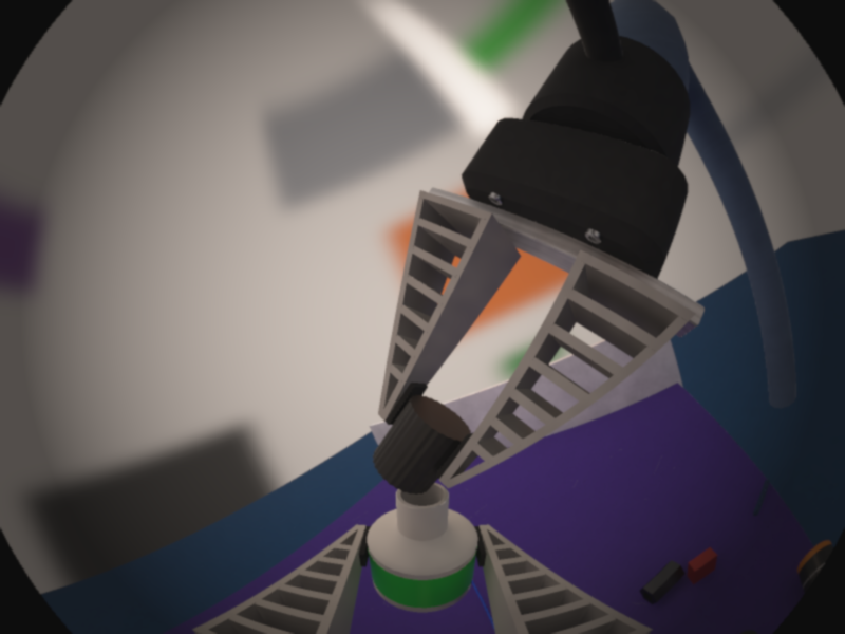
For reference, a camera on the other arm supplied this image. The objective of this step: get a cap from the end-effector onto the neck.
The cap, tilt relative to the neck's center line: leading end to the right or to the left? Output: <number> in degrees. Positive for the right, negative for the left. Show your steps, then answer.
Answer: Leading end at (402, 469)
20 mm back along its center line: (429, 433)
If it were straight, that would be at (401, 423)
The difference has a component of 28.4 px to the right
At about 2.73 px/mm, that's 28.4 / 2.73 = 10.4 mm
Its tail end leans asin(10.4 / 20) = 31° that way, so its leading end points to the left
Answer: -31

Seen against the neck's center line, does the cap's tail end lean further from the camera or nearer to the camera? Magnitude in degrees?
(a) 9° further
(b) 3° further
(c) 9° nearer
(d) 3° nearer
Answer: c

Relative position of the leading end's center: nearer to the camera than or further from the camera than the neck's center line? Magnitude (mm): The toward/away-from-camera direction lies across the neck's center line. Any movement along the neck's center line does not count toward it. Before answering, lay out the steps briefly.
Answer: Leading end at (402, 469), neck at (422, 493)
Gap along the axis ≈ 9.2 mm
Pushed straight on, it lands at (403, 488)
Its miss has a component of 5.7 px further from the camera
Scale that way ≈ 1.35 px/mm
Offset = 5.7 / 1.35 = 4.2 mm
Answer: Further, 4.2 mm
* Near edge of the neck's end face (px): (423, 508)
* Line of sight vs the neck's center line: 55°
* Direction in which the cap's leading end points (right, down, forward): [-0.52, 0.84, 0.12]
